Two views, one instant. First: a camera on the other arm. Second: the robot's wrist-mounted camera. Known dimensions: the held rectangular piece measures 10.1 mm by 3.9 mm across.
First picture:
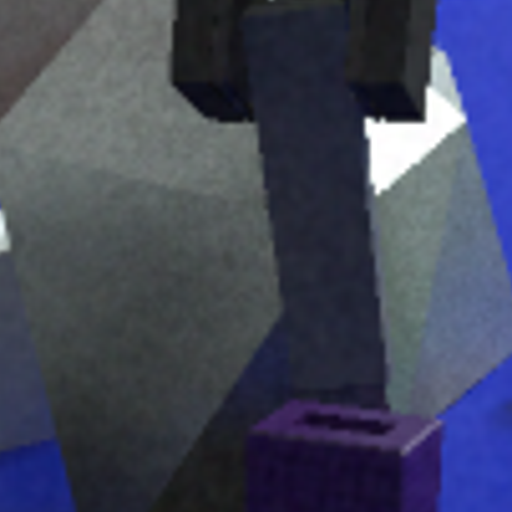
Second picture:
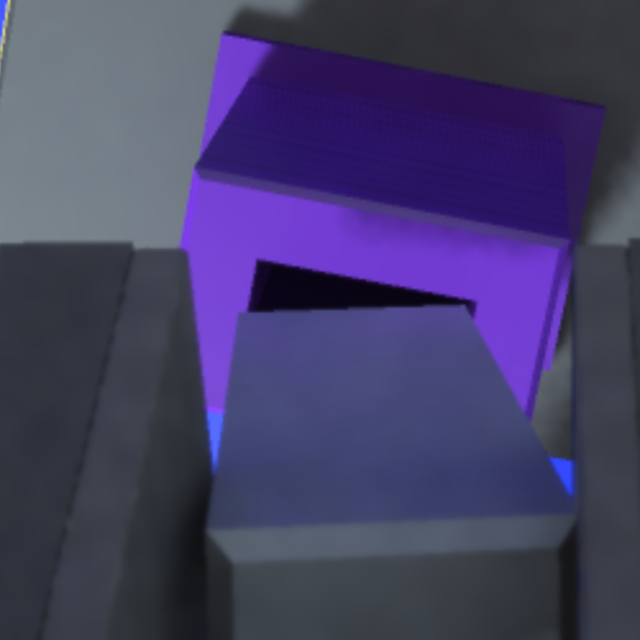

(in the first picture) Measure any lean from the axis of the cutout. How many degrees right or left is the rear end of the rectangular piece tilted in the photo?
8° left.
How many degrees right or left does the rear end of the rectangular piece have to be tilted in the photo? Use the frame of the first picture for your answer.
8° right.
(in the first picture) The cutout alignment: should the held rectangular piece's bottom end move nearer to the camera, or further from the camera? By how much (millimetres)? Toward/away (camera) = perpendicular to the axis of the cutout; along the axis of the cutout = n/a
Further, 0.1 mm
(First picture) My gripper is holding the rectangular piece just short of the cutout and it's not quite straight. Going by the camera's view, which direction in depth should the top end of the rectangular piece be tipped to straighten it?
Away from the camera
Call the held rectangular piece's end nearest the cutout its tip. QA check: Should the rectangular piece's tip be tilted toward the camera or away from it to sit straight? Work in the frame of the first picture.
The tip should be tilted 8° toward the camera.
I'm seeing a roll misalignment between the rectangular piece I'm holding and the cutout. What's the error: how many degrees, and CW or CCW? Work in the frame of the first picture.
12° CCW
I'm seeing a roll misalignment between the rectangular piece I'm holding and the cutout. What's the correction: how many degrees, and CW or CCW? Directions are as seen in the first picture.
12° CW
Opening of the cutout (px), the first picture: (344, 423)
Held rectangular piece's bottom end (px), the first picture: (345, 385)
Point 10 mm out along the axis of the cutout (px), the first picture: (347, 331)
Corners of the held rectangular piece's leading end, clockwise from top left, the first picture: (307, 382), (387, 377), (384, 388), (302, 393)
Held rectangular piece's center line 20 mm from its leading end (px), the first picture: (321, 203)
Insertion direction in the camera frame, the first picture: [0.05, 0.89, 0.45]
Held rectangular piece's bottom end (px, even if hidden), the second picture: (352, 350)
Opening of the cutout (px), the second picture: (358, 323)
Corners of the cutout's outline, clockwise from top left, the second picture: (256, 258), (477, 301), (459, 387), (240, 345)
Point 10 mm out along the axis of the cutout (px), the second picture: (340, 398)
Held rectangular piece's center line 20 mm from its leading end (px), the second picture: (369, 442)
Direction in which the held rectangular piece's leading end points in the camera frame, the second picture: [-0.12, -0.02, 0.99]
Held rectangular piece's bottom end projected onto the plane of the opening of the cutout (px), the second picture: (359, 320)
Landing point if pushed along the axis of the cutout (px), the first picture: (344, 424)
